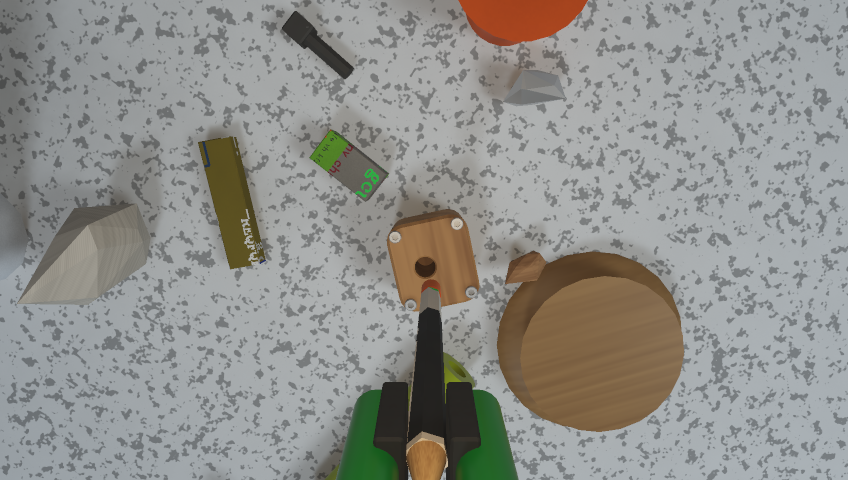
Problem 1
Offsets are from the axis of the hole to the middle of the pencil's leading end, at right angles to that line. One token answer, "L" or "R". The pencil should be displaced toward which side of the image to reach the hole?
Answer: L
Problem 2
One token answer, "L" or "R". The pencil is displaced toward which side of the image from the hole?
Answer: R
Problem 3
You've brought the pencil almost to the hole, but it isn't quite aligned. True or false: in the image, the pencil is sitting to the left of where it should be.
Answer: False
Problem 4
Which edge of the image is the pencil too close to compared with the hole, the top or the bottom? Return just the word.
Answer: bottom
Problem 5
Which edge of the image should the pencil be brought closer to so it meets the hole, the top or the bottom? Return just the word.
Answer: top
